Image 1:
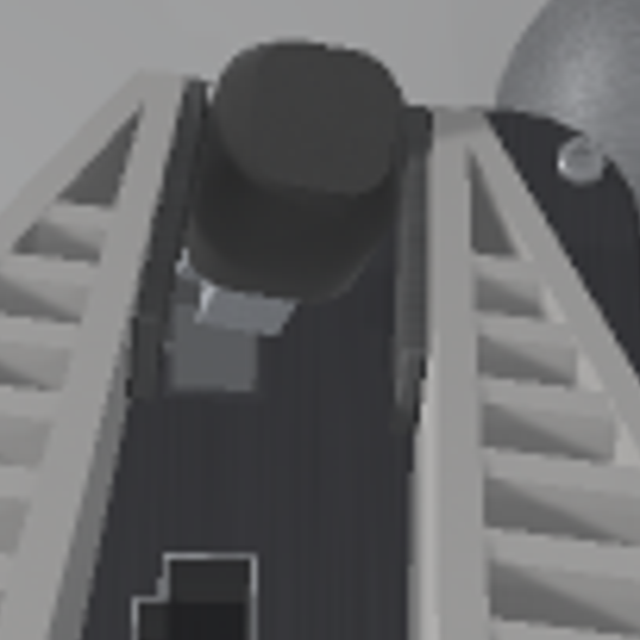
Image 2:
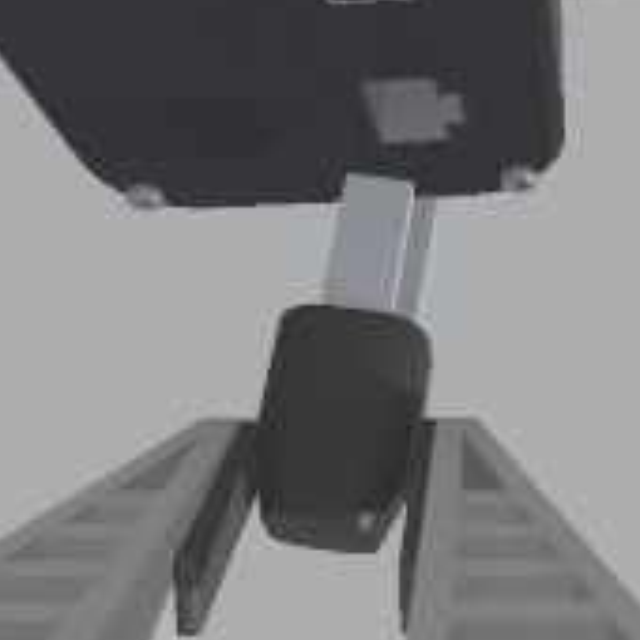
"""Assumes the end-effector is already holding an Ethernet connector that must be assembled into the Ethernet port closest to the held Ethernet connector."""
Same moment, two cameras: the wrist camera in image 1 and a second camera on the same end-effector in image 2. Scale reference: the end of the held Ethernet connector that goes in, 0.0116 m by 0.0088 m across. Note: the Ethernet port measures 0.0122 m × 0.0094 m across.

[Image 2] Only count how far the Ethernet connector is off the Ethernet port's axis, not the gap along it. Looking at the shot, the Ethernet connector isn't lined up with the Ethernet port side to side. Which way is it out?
Left
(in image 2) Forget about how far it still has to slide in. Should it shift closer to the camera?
Yes
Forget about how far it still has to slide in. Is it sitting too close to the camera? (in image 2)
No
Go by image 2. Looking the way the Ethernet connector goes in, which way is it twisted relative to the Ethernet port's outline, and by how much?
Clockwise, 6°
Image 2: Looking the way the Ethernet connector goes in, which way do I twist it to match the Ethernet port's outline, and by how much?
Counterclockwise, 6°
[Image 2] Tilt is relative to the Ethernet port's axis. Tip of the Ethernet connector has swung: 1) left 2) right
2
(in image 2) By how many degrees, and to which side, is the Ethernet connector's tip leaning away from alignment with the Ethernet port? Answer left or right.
8 degrees, right
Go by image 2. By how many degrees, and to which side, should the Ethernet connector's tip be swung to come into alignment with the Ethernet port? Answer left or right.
8 degrees, left
